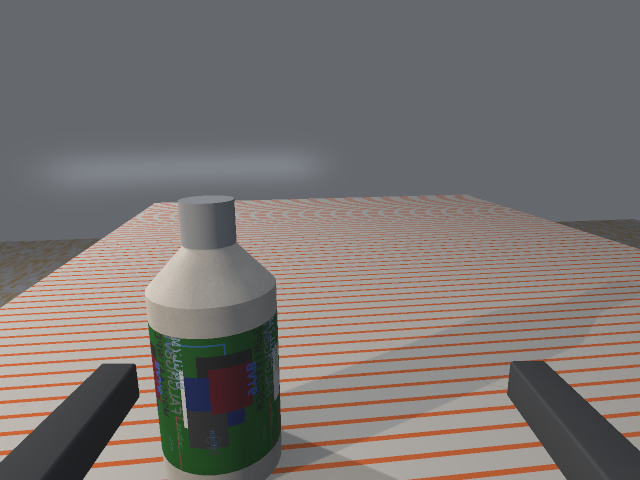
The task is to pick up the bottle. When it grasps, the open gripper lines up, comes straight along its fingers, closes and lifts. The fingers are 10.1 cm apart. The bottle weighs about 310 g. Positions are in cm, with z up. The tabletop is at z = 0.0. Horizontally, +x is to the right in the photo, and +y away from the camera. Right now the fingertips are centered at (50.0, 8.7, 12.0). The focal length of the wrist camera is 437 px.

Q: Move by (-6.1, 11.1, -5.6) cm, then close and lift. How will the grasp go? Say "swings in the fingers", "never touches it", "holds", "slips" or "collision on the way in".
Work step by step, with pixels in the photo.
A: Open fingertips: (119, 359) and (303, 358)
Their height above the table: 6.4 cm
Way in: clear.
The fingers overlap it by 2.9 cm from their tips.
Width at the pads: 6.6 cm
Once gripped, the pads press on it about 10° from head-on.
Weight: about 310 g
Center of mass: (217, 359)
The pads can hold that.
Answer: holds
